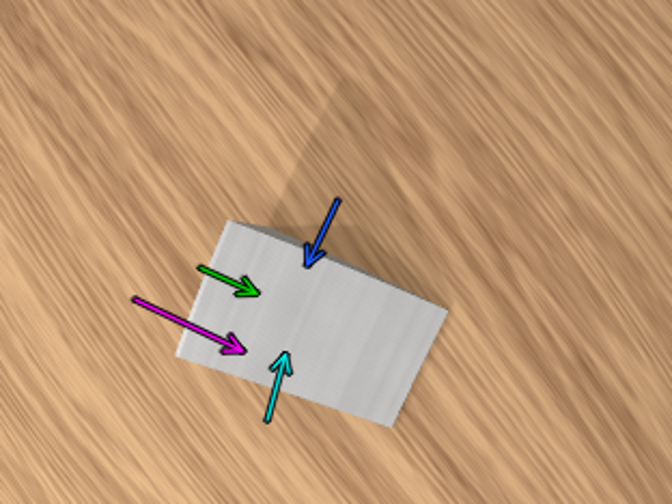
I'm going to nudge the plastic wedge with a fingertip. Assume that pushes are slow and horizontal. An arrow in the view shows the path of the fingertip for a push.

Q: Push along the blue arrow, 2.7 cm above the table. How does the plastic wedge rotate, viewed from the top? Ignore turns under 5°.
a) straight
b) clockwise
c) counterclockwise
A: a
